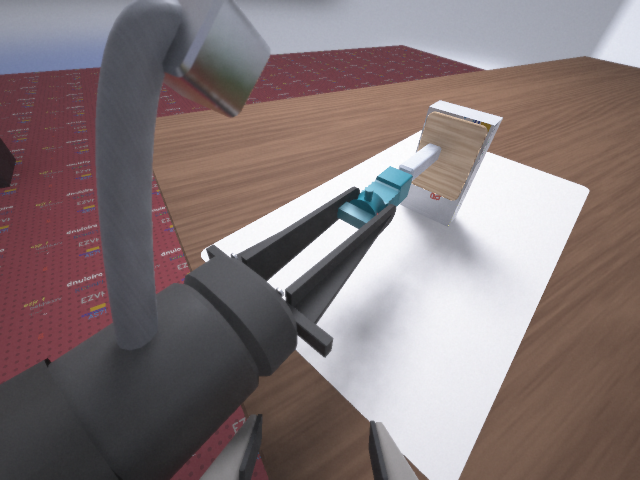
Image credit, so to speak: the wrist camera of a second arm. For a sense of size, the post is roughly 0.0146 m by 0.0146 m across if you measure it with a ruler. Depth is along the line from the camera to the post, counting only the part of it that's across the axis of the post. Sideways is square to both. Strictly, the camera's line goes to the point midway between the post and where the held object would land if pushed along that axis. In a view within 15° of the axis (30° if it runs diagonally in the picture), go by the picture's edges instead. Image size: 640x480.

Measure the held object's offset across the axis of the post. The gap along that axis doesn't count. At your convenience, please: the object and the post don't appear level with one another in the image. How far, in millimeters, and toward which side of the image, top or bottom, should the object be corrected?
Toward the top, 2 mm
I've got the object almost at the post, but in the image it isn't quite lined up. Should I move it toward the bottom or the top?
top
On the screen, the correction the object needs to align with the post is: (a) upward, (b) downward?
(a) upward
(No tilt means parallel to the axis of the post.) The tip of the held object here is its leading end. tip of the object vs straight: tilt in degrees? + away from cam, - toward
-3°
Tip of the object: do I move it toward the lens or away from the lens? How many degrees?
Away from the lens, 3°
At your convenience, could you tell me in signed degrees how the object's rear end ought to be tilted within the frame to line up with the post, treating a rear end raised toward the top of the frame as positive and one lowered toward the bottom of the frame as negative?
+2°
